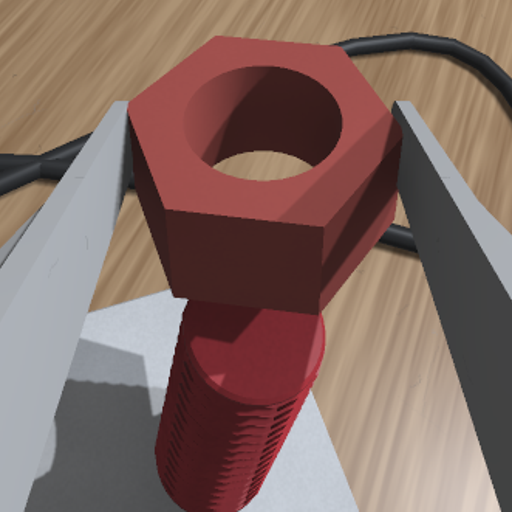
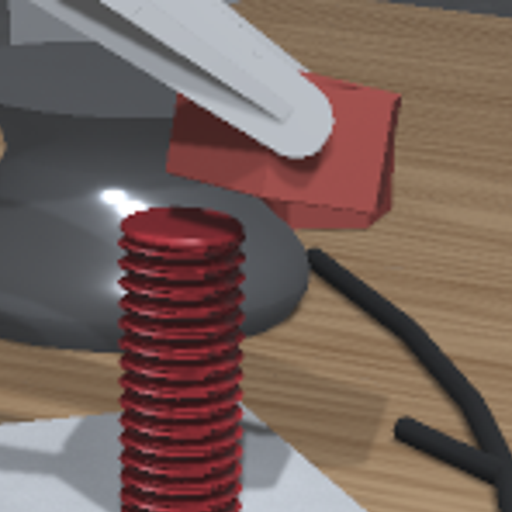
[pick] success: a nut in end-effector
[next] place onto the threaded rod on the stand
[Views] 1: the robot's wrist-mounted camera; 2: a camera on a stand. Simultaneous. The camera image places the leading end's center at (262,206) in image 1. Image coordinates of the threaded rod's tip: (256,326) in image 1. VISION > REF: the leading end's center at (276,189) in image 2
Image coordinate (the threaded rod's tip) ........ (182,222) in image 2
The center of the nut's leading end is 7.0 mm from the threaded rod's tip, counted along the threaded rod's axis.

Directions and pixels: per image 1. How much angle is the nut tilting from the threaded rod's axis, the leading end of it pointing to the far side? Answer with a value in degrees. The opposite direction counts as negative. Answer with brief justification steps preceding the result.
Leading end at (262,206)
20 mm back along its center line: (262,120)
If it were straight, that would be at (283,135)
The difference has a component of 9.5 px to the far side
At about 5.19 px/mm, that's 9.5 / 5.19 = 1.8 mm
Its top leans asin(1.8 / 20) = 5° that way, so its leading end points to the near side
Final answer: -5
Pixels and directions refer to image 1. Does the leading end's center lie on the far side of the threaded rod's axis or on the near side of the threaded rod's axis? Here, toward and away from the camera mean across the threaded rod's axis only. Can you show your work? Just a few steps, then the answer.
Image 1: leading end at (262,206), threaded rod at (256,326)
Image 2: leading end at (276,189), threaded rod at (182,222)
Let g be the gap along the axis, d the offset away from image 1's camera, and s the offset to the right in image 1
s ≈ -4.9 mm
In image 1 it looks 17.8 mm out along the axis: 0.44 g + 0.9 d + 0.03 s = 17.8
In image 2 it looks 6.7 mm out along the axis: 0.96 g - 0.08 d - 0.26 s = 6.7
Solving: g = 7.0 mm, d = 16.5 mm
Final answer: Far side
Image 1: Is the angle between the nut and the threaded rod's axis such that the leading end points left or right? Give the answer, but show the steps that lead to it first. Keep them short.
Leading end at (262,206)
20 mm back along its center line: (262,120)
If it were straight, that would be at (283,135)
The difference has a component of 24.9 px left
At about 6.44 px/mm, that's 24.9 / 6.44 = 3.9 mm
Its top leans asin(3.9 / 20) = 11° that way, so its leading end points right
Final answer: Right
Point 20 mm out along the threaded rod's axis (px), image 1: (277,264)
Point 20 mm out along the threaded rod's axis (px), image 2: (182,114)
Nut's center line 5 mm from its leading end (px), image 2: (281,161)
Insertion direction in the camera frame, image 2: [-0.06, 0.88, 0.47]
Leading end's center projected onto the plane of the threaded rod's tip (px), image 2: (276,226)
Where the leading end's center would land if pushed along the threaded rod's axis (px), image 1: (256,227)
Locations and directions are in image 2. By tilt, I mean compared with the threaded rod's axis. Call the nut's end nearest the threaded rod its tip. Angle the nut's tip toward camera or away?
away
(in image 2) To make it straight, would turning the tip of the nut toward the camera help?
No
